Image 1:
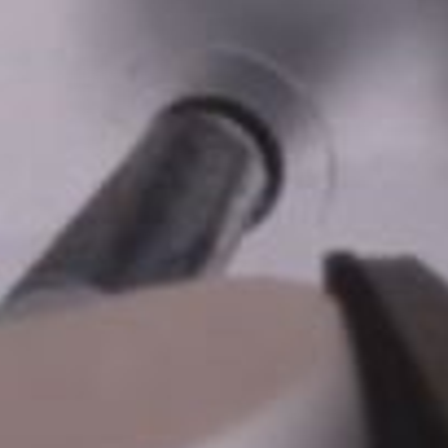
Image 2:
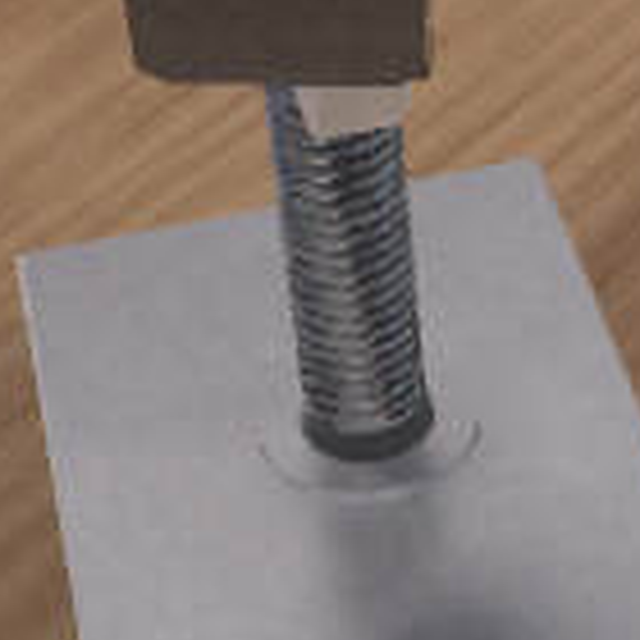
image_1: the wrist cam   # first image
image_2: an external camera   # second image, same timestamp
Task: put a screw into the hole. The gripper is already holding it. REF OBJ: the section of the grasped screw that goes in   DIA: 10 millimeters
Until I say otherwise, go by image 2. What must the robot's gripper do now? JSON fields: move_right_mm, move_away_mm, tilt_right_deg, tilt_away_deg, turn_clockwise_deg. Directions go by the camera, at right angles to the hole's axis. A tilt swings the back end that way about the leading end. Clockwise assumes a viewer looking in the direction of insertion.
{"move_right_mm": 0.1, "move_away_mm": 0.1, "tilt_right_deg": 0, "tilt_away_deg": 0, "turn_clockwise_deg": 0}

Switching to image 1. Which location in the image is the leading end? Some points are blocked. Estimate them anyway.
(200, 174)

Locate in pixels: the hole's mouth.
(209, 166)

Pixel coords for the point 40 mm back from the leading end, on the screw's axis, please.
(27, 412)

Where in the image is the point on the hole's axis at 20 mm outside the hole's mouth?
(138, 262)

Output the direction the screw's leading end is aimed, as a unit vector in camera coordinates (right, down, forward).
[0.24, -0.29, 0.93]

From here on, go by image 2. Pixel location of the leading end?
(364, 393)

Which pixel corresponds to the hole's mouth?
(368, 413)

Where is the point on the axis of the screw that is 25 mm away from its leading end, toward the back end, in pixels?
(335, 139)

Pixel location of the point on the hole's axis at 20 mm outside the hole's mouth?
(345, 217)

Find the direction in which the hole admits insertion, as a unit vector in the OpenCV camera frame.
[0.04, 0.76, 0.64]

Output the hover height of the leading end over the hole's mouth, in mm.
2.3 mm

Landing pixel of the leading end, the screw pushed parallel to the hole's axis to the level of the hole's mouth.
(367, 414)

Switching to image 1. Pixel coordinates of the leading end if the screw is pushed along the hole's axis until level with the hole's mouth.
(207, 165)

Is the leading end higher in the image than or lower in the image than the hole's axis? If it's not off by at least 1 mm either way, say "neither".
neither
